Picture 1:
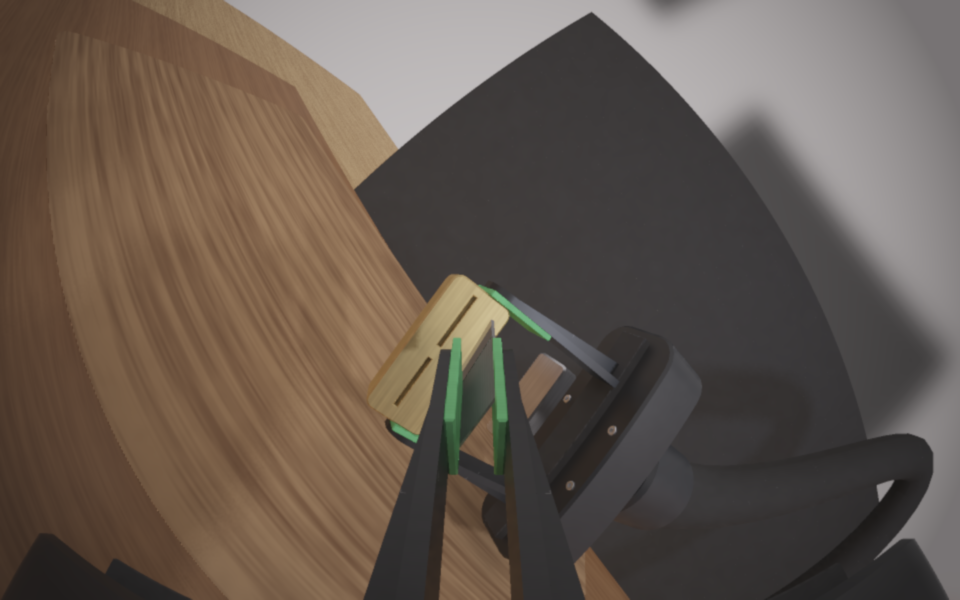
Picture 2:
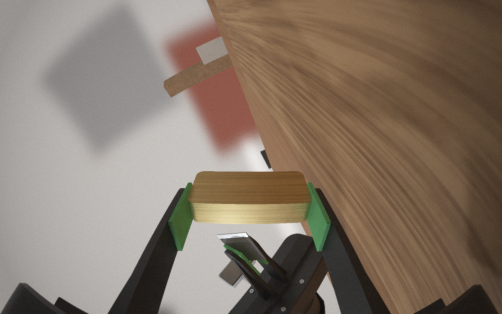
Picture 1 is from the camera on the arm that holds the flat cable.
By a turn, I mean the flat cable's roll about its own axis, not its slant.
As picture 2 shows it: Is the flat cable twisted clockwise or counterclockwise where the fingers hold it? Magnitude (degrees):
28° counterclockwise
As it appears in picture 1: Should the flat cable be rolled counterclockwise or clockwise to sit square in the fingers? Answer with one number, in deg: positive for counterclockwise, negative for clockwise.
28
